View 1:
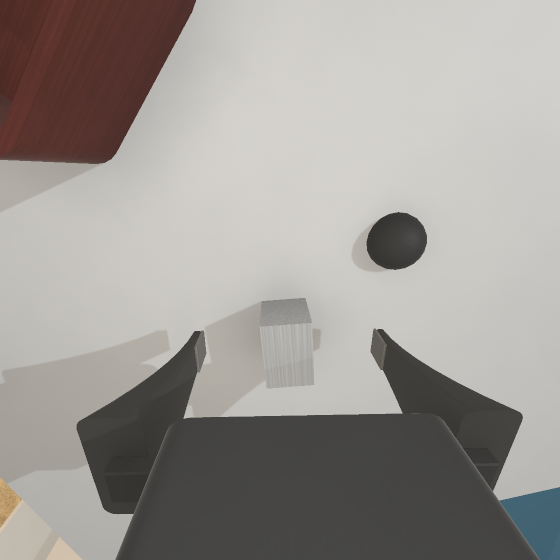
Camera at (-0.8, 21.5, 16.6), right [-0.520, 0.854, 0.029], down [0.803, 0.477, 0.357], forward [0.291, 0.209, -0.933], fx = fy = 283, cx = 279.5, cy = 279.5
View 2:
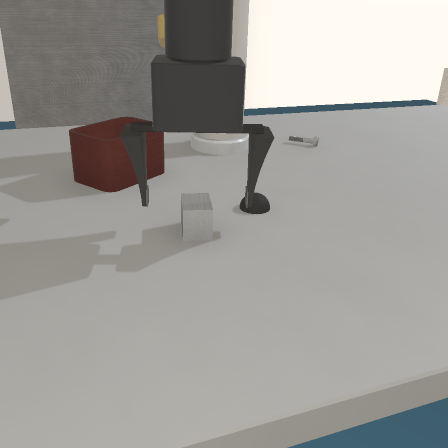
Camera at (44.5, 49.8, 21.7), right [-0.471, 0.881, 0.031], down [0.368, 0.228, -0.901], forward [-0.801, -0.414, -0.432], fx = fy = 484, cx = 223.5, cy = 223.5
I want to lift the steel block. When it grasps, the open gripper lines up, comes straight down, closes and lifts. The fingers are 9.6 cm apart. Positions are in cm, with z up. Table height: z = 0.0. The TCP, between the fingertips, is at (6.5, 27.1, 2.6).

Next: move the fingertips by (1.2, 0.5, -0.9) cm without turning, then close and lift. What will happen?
It's held firmly, and lifts cleanly.

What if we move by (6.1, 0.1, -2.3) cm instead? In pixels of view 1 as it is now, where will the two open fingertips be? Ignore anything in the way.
(175, 388) and (310, 386)

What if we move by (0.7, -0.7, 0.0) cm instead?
(187, 345) and (353, 343)

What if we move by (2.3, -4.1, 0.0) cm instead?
(121, 340) and (291, 339)
